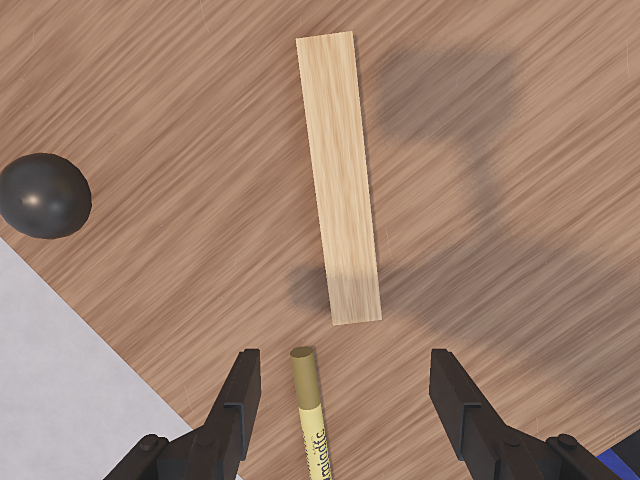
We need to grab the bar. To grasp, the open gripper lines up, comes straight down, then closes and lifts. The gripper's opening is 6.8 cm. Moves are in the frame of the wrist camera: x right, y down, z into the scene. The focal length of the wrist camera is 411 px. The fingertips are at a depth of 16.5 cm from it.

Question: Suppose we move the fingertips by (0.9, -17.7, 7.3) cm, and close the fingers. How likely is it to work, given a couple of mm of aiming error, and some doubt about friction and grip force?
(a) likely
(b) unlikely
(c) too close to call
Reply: c
